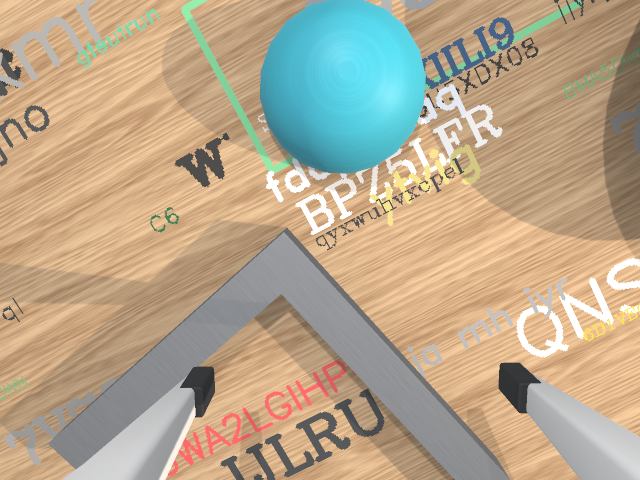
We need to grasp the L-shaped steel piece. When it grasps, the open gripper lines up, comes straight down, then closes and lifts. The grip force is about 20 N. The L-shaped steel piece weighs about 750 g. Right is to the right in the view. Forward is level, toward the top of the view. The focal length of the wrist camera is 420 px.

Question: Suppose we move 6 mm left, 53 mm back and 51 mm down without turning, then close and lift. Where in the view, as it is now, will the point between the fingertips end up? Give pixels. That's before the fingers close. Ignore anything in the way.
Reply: [334, 431]

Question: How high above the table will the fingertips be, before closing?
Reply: 10 mm

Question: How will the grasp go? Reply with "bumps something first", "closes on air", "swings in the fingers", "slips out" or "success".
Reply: bumps something first

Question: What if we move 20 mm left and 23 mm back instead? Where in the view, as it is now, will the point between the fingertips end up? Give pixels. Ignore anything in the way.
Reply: [298, 441]

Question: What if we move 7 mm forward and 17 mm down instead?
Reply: [353, 338]

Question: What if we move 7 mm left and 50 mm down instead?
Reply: [331, 326]
